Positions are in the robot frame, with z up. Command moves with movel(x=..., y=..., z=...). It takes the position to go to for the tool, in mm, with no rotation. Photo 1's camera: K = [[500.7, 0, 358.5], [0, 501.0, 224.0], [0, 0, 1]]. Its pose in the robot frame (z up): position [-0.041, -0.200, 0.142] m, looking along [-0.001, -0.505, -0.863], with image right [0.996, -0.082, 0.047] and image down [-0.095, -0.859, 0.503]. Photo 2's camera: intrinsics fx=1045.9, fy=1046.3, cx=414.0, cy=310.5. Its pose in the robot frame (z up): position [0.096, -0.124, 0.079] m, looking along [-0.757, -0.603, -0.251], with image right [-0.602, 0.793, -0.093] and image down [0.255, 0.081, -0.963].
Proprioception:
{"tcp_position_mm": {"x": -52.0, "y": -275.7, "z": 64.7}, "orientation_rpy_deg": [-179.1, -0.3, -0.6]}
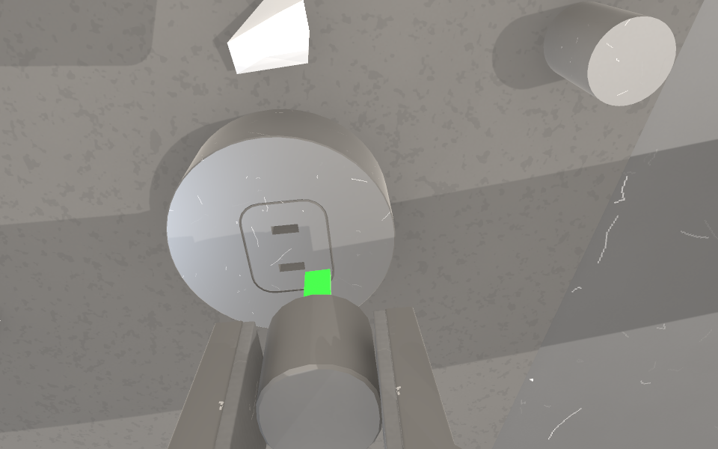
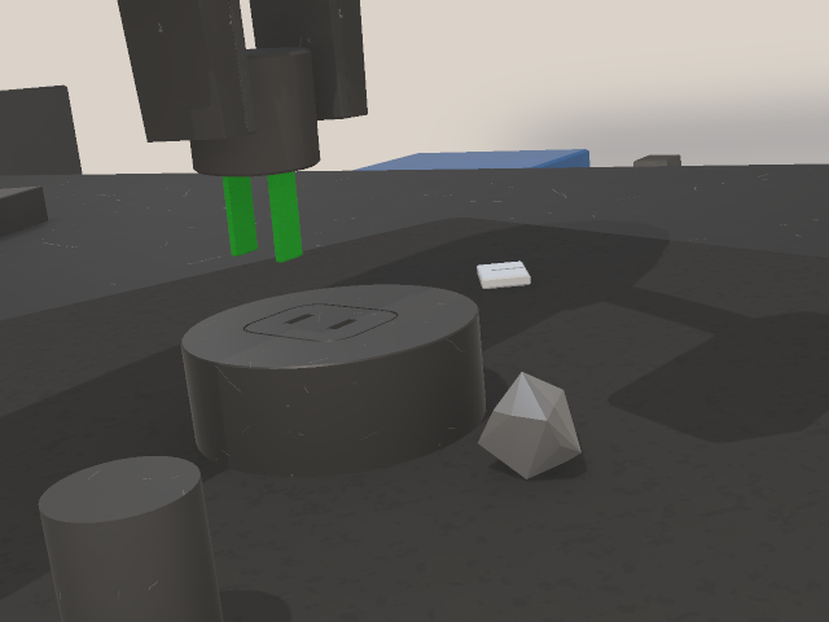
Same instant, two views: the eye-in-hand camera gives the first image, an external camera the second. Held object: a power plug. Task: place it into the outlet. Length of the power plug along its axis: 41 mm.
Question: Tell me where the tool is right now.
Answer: {"x": -52.0, "y": -275.7, "z": 64.7}
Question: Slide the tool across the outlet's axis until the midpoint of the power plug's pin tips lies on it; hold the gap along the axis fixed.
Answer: movel(x=-61.1, y=-271.5, z=64.7)
